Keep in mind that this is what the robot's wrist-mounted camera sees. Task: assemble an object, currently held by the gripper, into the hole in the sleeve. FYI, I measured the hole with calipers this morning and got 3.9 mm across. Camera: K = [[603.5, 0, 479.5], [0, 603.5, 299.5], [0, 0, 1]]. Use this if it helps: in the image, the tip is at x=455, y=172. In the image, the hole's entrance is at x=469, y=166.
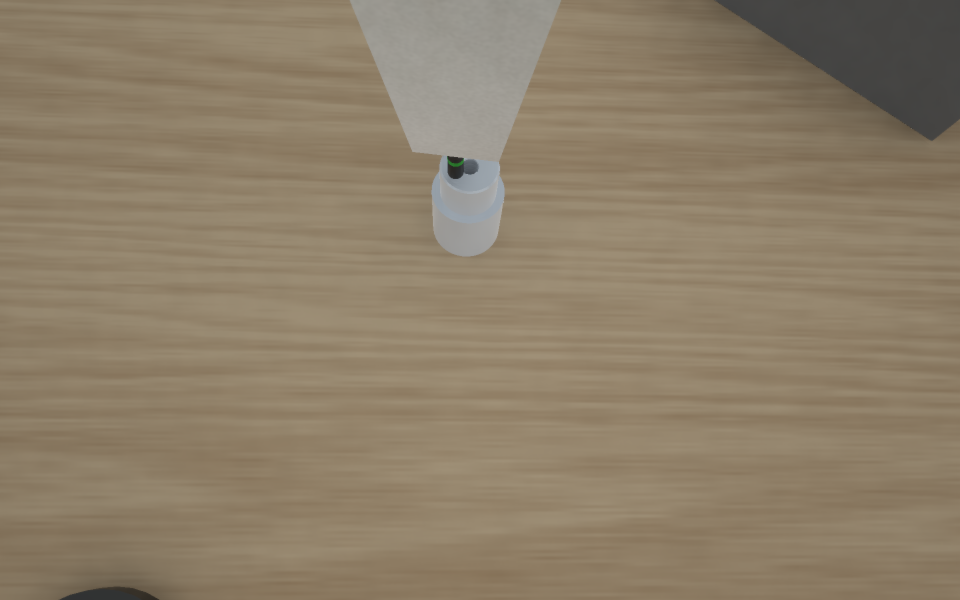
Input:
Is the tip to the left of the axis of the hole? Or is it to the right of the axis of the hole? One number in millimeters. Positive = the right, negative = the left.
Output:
-3.1
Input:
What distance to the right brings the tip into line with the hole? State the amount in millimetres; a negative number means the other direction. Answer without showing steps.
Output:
3.1
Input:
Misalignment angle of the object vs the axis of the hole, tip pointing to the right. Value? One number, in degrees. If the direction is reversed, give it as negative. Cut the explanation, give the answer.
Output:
0.4
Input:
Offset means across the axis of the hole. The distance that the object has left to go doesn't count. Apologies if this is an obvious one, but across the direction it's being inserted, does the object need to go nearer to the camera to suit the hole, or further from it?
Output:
further
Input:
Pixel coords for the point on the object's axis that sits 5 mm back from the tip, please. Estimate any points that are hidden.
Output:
x=455, y=161
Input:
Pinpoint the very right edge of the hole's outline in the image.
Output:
x=478, y=166
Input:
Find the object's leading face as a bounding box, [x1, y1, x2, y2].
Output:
[447, 164, 463, 179]
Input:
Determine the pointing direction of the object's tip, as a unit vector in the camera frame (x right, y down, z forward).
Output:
[-0.04, 0.25, 0.97]
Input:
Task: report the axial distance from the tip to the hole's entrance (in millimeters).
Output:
1.1
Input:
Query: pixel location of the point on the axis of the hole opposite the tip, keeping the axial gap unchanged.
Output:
x=469, y=163
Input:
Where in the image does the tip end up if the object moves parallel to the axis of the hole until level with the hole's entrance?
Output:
x=455, y=174
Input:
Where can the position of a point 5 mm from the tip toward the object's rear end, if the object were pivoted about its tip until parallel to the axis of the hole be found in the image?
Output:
x=455, y=159
